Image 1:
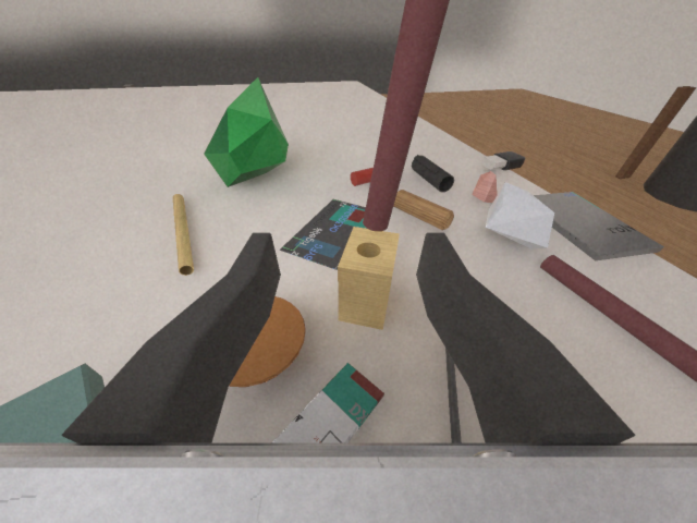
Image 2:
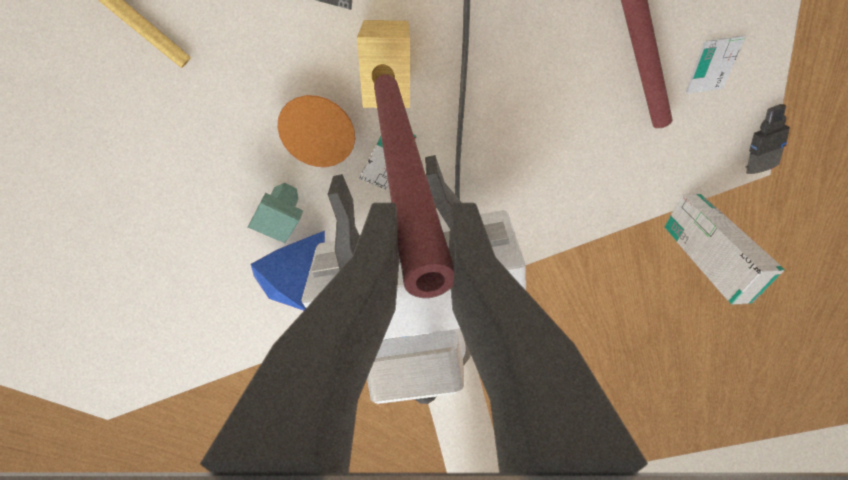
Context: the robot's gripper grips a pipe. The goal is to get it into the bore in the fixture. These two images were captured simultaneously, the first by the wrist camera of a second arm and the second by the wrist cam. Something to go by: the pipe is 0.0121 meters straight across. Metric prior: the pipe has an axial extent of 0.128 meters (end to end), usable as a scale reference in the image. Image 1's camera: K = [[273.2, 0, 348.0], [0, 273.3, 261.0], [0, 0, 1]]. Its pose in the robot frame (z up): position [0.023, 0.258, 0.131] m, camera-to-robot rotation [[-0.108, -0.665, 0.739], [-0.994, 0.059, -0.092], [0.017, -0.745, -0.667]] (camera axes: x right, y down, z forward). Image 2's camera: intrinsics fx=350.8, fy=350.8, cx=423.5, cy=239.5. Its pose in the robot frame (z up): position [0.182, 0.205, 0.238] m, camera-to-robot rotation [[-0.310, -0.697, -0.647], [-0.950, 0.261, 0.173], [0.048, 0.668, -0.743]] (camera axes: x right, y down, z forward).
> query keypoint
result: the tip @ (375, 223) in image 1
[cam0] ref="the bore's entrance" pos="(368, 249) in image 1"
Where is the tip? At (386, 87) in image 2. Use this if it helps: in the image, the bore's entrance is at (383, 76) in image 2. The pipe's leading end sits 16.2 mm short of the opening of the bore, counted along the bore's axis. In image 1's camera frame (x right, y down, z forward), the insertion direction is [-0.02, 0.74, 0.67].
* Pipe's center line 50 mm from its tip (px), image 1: (402, 105)
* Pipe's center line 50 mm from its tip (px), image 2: (396, 131)
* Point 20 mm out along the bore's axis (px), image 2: (381, 90)
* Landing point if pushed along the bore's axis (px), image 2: (387, 76)
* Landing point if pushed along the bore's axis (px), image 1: (372, 250)
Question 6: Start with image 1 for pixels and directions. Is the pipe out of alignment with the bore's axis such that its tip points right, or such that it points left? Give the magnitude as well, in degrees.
Left, 6°
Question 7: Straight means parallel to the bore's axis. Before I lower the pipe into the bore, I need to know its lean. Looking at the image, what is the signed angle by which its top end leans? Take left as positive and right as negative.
-6°
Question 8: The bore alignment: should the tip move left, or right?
Left
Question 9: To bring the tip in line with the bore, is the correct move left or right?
Left
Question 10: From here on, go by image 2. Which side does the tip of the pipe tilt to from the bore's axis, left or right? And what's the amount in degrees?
Left, 6°
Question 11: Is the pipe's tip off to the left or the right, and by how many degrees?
The left, 6°
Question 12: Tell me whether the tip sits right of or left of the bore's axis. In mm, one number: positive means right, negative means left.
2.1
